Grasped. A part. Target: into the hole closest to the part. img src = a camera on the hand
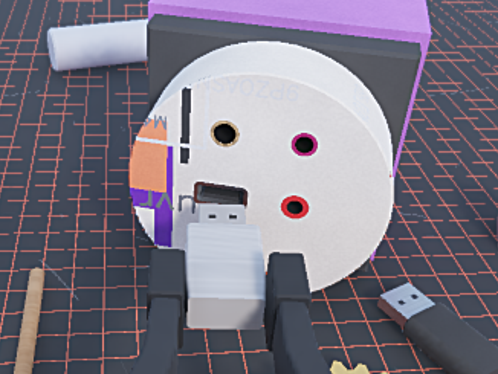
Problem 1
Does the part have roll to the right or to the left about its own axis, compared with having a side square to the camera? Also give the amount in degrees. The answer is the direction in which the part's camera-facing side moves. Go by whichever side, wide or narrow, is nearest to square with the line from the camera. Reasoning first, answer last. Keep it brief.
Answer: Across its leading end, its midline runs from (198, 209) to (244, 211)
Square to the camera, that would run from (198, 211) to (244, 209)
So it's rolled about 5° to the right
Answer: Right, 5°

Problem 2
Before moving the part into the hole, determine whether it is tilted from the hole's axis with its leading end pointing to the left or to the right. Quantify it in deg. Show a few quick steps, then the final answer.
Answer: Leading end at (221, 210)
30 mm back along its center line: (224, 287)
If it were straight, that would be at (196, 284)
The difference has a component of 27.5 px to the right
At about 4.39 px/mm, that's 27.5 / 4.39 = 6.3 mm
Its tail end leans asin(6.3 / 30) = 12° that way, so its leading end points to the left
Answer: Left, 12°

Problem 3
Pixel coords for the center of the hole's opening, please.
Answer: (220, 196)

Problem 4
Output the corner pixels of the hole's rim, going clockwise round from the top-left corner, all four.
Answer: (197, 184), (244, 191), (242, 207), (197, 200)

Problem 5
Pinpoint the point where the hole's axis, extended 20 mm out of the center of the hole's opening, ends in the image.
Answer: (205, 239)

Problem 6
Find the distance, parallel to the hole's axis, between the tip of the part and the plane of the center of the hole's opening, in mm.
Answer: 6.7 mm

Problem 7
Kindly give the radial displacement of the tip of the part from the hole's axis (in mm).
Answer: 1.5 mm
